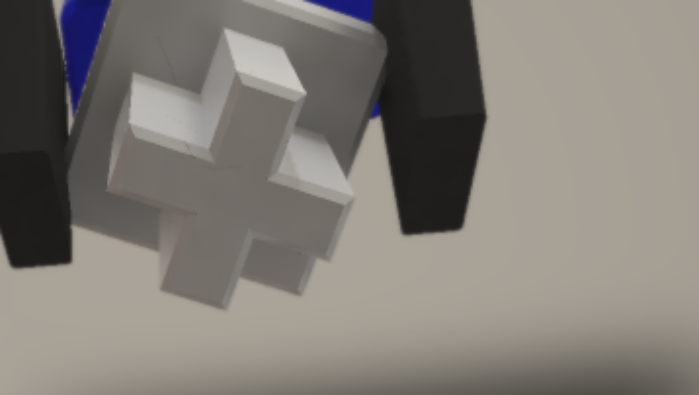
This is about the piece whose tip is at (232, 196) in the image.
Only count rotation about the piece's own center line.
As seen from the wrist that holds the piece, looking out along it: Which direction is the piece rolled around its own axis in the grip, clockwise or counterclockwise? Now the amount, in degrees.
23° counterclockwise

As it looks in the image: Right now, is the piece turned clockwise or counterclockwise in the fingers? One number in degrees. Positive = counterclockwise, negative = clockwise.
-23

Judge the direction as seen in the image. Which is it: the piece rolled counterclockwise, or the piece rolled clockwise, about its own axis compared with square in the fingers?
Clockwise

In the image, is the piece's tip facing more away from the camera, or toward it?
Toward
